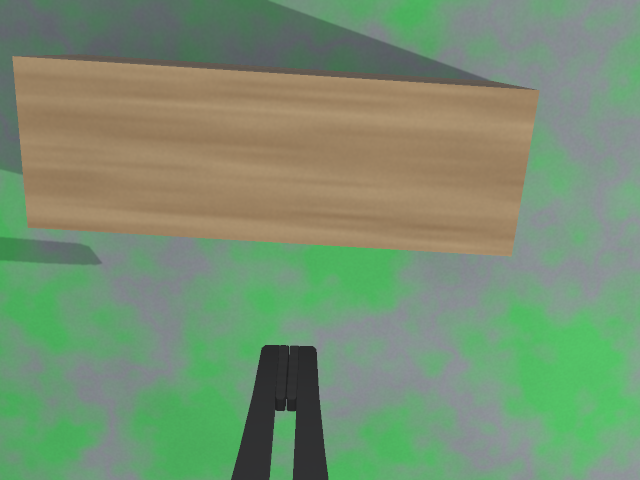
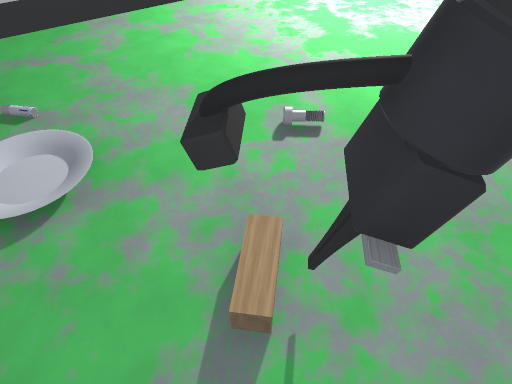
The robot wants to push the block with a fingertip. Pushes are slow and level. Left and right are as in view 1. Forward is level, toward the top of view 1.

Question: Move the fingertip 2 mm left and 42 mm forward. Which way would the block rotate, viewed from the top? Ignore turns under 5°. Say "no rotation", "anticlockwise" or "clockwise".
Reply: no rotation

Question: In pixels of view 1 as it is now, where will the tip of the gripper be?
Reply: (274, 163)

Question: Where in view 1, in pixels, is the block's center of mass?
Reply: (279, 148)

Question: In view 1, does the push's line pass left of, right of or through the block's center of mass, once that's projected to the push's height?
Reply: Through it

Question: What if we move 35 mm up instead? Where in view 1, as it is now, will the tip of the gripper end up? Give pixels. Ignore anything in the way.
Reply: (279, 451)
